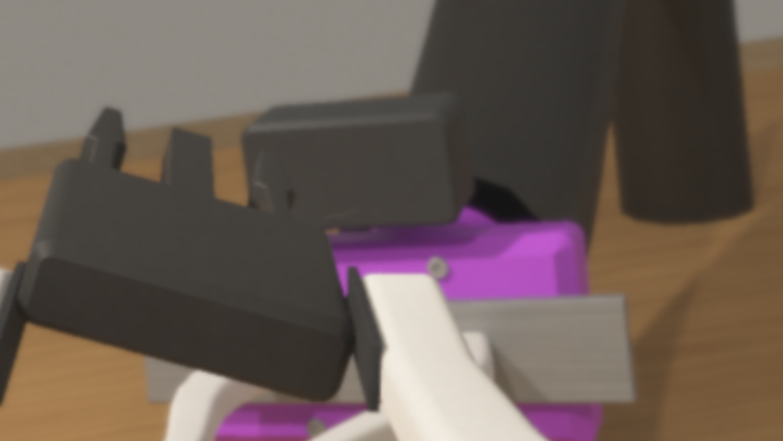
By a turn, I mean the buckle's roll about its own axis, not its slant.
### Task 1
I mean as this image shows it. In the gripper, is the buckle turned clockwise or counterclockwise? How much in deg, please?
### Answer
clockwise, 16 degrees

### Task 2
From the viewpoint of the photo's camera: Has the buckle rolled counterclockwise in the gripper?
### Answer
no
